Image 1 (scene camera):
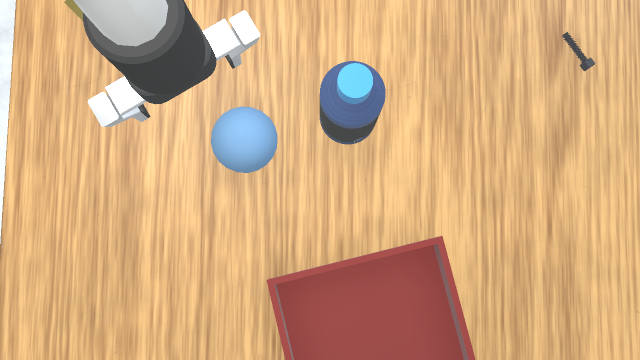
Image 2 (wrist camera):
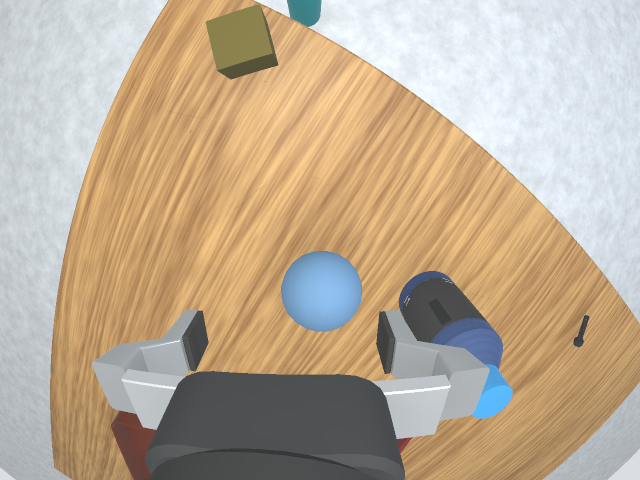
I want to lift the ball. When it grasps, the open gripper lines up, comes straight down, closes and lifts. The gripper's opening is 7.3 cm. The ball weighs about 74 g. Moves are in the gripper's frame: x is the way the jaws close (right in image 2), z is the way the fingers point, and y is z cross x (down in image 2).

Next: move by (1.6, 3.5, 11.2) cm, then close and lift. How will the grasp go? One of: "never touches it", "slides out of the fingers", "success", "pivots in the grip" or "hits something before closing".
success

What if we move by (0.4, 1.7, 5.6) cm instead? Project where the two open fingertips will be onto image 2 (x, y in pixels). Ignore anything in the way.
(243, 300) and (366, 300)

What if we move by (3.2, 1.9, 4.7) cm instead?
(288, 312) and (413, 309)

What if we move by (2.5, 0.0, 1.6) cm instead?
(268, 309) and (423, 306)

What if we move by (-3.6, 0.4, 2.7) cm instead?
(159, 302) and (295, 306)

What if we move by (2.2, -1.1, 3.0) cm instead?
(263, 276) and (410, 274)

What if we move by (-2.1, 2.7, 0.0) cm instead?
(174, 369) and (326, 376)

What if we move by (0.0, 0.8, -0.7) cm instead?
(204, 350) and (378, 352)

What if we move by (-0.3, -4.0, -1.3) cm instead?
(173, 249) and (384, 249)
